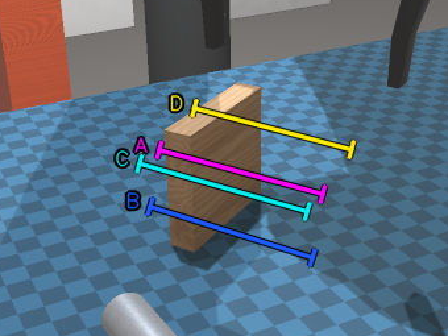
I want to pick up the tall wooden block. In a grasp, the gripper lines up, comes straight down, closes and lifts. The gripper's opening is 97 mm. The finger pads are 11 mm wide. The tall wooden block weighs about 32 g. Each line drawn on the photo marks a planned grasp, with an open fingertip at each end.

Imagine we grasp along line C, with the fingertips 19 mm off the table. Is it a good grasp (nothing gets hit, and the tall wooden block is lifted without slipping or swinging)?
Yes
